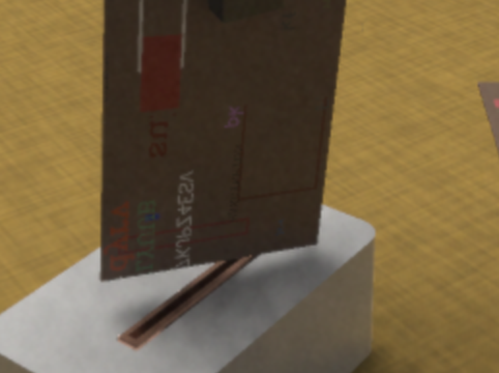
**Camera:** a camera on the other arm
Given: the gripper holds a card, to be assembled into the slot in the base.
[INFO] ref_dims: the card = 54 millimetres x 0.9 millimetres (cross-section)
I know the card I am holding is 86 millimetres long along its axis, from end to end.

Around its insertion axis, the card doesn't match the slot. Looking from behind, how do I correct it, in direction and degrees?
Counter-clockwise by 27°
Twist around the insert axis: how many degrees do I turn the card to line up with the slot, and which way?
27°, counterclockwise
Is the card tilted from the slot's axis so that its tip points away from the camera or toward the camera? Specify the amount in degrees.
toward, 4 degrees
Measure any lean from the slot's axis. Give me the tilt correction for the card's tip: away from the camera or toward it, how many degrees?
Away from the camera, 4°
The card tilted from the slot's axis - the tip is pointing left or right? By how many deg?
left, 6 degrees
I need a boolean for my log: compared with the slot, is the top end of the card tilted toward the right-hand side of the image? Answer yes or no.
yes
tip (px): (213, 262)
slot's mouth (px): (213, 274)
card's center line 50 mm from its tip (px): (227, 59)
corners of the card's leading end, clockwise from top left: (106, 279), (310, 244), (312, 246), (107, 281)
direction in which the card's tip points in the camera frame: [-0.08, 0.87, 0.48]
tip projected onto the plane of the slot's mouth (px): (214, 275)
